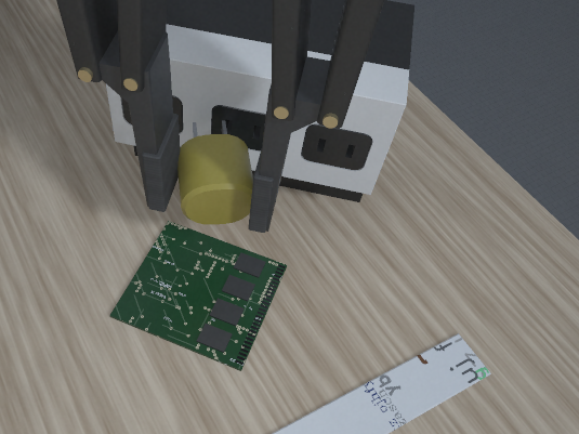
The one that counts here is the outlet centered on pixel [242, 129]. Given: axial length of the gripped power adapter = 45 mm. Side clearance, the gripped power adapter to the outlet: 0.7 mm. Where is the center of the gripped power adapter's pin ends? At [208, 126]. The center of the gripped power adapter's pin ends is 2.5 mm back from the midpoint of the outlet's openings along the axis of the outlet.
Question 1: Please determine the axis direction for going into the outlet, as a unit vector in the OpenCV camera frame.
[0.22, -0.80, 0.56]
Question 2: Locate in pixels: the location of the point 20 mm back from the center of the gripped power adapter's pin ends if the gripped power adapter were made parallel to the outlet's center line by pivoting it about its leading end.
[197, 158]
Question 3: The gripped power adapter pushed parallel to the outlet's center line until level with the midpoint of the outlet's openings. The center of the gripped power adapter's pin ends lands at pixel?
[210, 122]
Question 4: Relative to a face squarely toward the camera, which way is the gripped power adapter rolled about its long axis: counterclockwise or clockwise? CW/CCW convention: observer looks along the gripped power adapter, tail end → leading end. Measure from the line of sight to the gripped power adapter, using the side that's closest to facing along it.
Clockwise
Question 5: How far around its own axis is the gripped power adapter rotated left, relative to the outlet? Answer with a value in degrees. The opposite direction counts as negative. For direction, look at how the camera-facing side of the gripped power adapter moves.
1
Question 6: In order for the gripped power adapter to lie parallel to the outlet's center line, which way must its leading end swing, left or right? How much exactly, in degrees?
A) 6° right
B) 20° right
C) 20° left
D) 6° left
B
